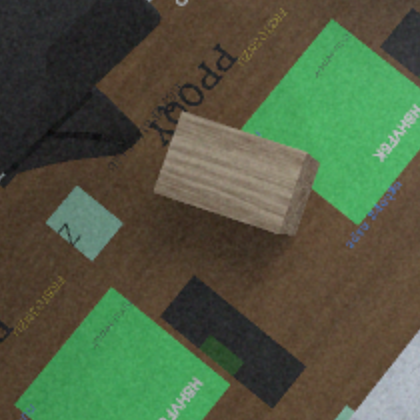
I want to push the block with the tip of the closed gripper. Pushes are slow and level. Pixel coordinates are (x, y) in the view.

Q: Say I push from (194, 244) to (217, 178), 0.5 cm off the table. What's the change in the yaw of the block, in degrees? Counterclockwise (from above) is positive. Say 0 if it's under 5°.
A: -36
